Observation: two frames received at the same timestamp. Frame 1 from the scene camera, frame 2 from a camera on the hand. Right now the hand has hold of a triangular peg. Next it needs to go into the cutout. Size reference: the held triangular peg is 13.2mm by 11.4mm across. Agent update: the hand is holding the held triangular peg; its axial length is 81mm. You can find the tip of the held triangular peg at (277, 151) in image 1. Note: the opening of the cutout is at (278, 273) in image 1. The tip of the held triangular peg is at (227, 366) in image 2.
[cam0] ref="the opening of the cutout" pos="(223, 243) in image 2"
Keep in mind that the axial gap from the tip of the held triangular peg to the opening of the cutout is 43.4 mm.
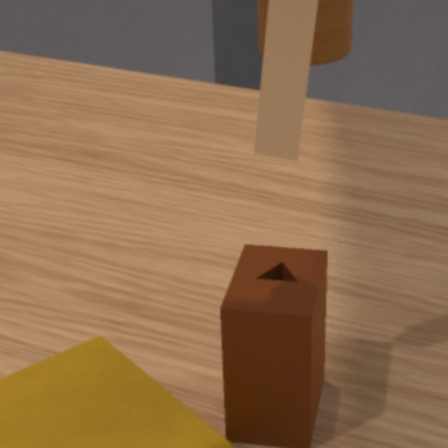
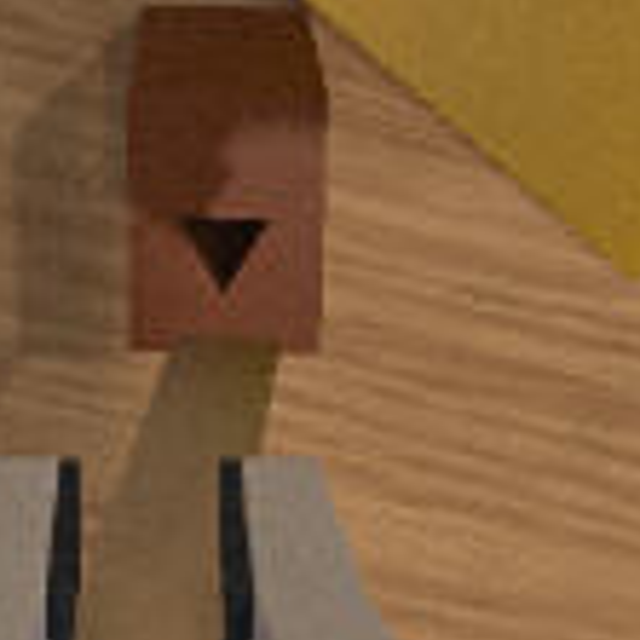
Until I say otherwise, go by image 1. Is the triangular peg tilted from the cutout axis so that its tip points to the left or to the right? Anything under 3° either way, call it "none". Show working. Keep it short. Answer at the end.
Tip at (277, 151)
30 mm back along its center line: (288, 56)
If it were straight, that would be at (277, 53)
The difference has a component of 11.3 px to the right
At about 3.55 px/mm, that's 11.3 / 3.55 = 3.2 mm
Its back end leans asin(3.2 / 30) = 6° that way, so its tip points to the left
Answer: Left
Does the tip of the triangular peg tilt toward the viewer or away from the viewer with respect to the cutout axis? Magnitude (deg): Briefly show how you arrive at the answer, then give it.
Tip at (277, 151)
30 mm back along its center line: (288, 56)
If it were straight, that would be at (277, 53)
The difference has a component of 2.4 px toward the viewer
At about 1.19 px/mm, that's 2.4 / 1.19 = 2.0 mm
Its back end leans asin(2.0 / 30) = 4° that way, so its tip points away from the viewer
Answer: Away, 4°
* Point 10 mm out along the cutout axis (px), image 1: (278, 247)
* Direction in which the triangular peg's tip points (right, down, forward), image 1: [-0.10, 0.80, 0.59]
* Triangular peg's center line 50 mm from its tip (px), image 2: (171, 571)
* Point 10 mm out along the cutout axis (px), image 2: (224, 269)
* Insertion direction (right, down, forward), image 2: [0.03, -0.27, 0.96]
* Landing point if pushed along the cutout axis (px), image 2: (223, 237)
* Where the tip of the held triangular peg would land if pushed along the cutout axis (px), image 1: (278, 275)
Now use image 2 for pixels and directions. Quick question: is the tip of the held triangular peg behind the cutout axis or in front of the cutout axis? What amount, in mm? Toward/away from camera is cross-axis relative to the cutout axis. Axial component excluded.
In front, 0.9 mm
